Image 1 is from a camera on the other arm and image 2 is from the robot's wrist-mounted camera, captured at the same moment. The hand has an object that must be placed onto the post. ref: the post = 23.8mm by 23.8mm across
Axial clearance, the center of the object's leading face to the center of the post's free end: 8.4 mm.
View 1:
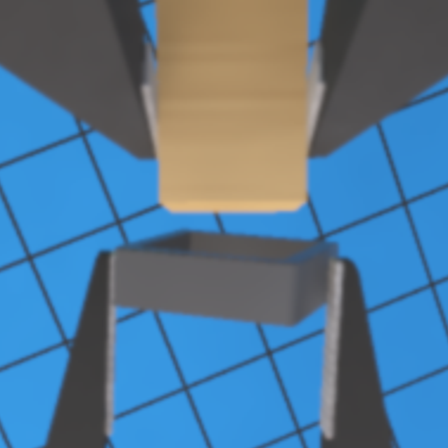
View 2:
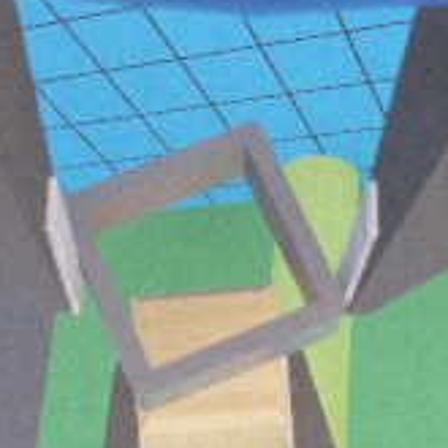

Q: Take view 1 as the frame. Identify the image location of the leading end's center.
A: x=232, y=244
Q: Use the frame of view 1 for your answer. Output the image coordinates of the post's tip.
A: x=232, y=205
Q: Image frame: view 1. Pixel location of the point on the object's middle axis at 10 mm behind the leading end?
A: x=230, y=297
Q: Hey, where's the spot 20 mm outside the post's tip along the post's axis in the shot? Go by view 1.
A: x=233, y=317
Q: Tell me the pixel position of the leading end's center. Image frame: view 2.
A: x=200, y=279
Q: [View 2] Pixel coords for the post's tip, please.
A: x=207, y=354
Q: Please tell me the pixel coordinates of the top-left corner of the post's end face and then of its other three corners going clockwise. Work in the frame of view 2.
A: x=142, y=301, x=263, y=290, x=275, y=408, x=149, y=419
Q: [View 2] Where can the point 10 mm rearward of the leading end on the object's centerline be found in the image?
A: x=200, y=255
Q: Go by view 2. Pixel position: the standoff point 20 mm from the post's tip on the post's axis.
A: x=201, y=312
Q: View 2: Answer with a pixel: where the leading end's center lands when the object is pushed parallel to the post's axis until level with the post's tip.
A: x=202, y=298
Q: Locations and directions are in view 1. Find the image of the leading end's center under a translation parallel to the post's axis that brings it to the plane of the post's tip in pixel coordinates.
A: x=232, y=199
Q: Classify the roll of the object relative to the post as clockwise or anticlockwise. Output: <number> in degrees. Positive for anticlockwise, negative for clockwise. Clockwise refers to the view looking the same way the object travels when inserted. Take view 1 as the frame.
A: 19.1
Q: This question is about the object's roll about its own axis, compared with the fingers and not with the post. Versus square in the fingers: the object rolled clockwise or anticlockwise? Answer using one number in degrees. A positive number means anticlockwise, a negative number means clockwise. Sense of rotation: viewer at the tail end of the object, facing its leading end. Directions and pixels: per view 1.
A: 24.0
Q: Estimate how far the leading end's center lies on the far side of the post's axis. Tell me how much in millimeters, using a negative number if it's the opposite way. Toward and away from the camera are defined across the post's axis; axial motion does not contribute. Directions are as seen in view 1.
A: 10
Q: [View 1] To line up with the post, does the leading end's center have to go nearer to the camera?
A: Yes
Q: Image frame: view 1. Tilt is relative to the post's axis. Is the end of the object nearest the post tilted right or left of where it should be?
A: right
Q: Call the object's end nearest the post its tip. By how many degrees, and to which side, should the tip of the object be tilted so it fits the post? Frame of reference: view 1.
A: 3.0° to the left
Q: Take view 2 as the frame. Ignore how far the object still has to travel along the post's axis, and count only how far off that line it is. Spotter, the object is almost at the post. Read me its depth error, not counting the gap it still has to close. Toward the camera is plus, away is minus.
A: -10 mm
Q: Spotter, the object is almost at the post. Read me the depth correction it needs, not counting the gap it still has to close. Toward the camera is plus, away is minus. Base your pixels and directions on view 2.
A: +10 mm
